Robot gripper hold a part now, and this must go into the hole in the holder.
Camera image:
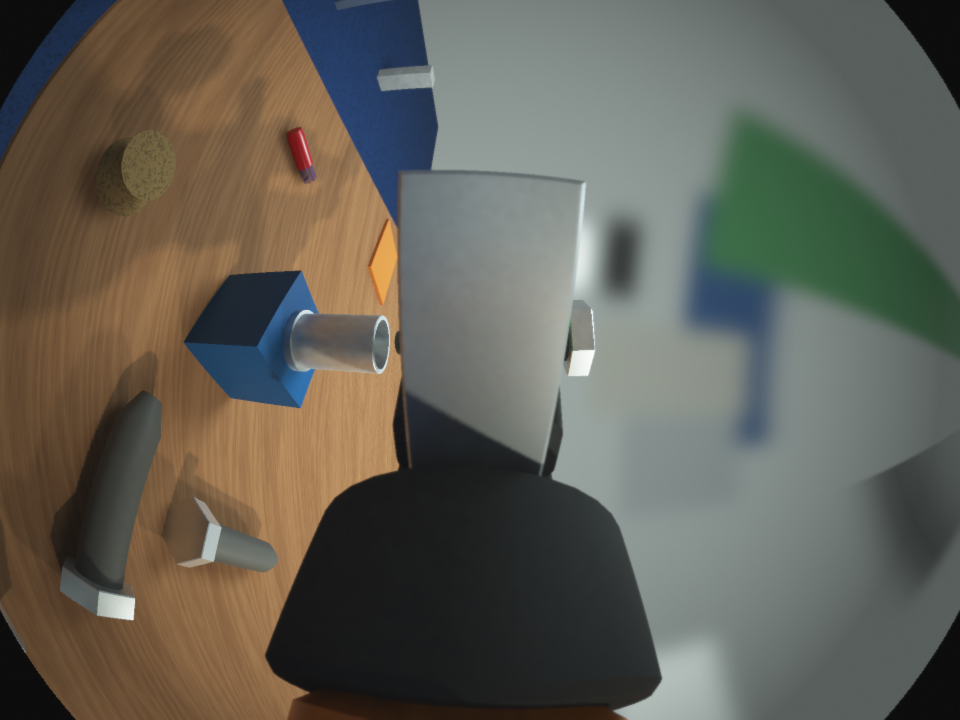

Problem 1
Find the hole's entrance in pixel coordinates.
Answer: x=382, y=344

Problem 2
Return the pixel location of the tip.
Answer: x=398, y=342

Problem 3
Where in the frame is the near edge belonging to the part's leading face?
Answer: x=394, y=342

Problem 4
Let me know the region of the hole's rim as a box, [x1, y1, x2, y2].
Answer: [374, 319, 388, 369]

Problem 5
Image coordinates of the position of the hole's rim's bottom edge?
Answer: x=380, y=369

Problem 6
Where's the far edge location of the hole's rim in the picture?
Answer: x=388, y=344

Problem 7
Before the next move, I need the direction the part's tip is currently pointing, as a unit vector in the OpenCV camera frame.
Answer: [-0.99, 0.03, 0.10]

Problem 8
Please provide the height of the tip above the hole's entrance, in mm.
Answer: 8.7 mm

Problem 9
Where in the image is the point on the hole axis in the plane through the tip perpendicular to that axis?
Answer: x=397, y=345

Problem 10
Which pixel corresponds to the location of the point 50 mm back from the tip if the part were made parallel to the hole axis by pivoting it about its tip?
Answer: x=494, y=348

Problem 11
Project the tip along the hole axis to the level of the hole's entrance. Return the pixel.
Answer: x=382, y=341

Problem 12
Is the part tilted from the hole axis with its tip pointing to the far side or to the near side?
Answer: far side

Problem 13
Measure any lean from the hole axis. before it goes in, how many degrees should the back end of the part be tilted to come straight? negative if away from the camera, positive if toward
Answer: -5°

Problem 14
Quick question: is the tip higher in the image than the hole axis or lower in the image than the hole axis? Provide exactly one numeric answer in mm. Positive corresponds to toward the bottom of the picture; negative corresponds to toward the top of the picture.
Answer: -1.4

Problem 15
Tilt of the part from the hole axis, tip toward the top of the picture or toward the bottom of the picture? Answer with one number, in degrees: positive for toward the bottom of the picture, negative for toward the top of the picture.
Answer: 5

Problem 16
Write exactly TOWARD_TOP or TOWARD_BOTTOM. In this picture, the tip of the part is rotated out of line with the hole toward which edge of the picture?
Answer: TOWARD_BOTTOM
